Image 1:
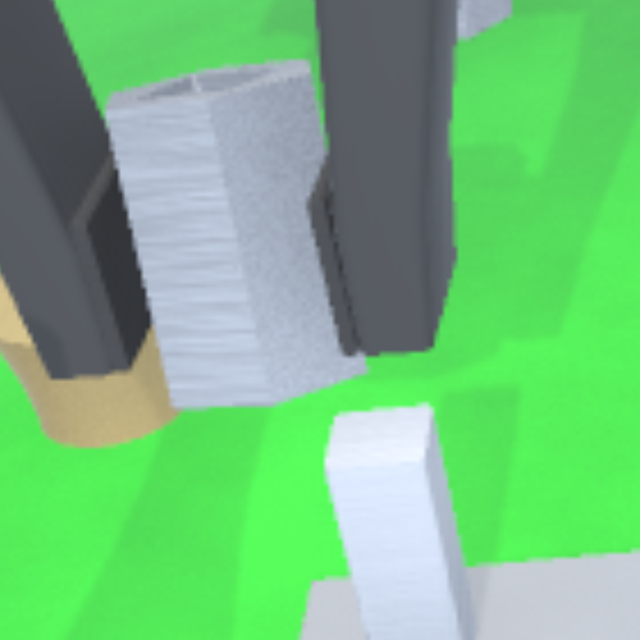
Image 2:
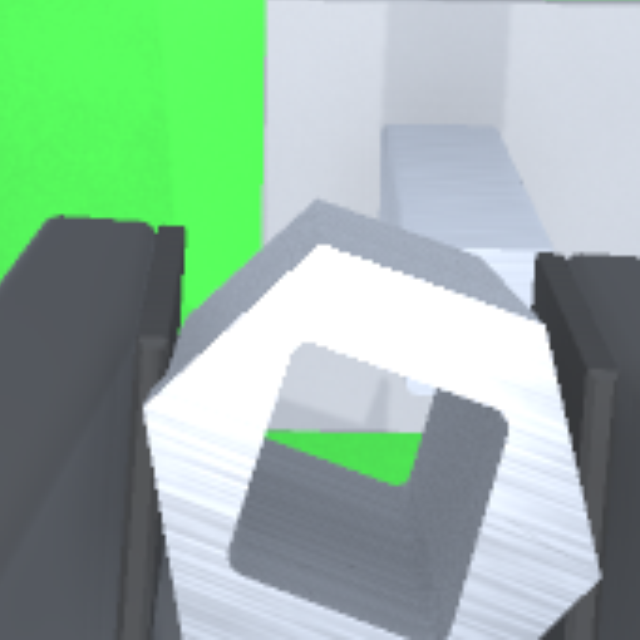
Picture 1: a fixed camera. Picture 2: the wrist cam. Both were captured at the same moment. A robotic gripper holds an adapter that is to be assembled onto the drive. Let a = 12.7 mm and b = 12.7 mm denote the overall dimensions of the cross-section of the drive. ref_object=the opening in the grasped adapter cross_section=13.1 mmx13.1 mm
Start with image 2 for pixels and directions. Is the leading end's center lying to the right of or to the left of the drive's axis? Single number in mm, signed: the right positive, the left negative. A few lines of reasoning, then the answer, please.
Leading end at (351, 375), drive at (482, 322)
Gap along the axis ≈ 10.2 mm
Pushed straight on, it lands at (345, 320)
Its miss has a component of 133.1 px to the left
Scale that way ≈ 11.78 px/mm
Offset = 133.1 / 11.78 = 11.3 mm
=> -11.3

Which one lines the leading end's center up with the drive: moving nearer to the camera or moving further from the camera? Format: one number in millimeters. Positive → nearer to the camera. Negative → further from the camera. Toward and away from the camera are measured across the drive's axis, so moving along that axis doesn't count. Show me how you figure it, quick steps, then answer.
Image 2: leading end at (351, 375), drive at (482, 322)
Image 1: leading end at (270, 376), drive at (378, 436)
Let g be the gap along the axis, d the offset away from image 2's camera, and s the offset to the right in image 2
s ≈ -11.3 mm
In image 2 it looks 0.9 mm out along the axis: 0.41 g + 0.91 d + 0.09 s = 0.9
In image 1 it looks 10.0 mm out along the axis: 0.85 g - 0.53 d = 10.0
Solving: g = 10.2 mm, d = -2.5 mm
=> -2.5

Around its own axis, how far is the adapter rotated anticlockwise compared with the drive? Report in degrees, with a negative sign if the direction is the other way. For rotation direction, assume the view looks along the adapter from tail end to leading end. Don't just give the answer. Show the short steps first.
Across its leading end, its midline runs from (198, 319) to (507, 432)
Matched to the drive, that would run from (189, 371) to (515, 379)
So it's rolled about 18° clockwise
=> -18

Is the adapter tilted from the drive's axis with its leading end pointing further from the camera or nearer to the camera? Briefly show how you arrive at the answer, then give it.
If it were straight, the adapter would be seen about 25° from end-on
It's seen about 10° from end-on
Its tail end leans 25 - 10 = 15° nearer to the camera, so its leading end points further from the camera
=> Further
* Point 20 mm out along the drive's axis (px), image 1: (346, 295)
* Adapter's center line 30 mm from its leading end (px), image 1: (218, 129)
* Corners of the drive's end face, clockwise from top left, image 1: (335, 414), (432, 404), (424, 460), (322, 470)
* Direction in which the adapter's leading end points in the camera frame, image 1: [0.16, 0.90, 0.41]
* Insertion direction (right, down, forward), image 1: [0.15, 0.76, 0.63]
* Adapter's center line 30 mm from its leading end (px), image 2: (365, 468)
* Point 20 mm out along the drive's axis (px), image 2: (518, 439)
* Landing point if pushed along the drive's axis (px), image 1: (288, 446)

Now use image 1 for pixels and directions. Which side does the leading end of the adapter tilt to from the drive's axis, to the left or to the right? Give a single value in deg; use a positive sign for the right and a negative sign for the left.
-2
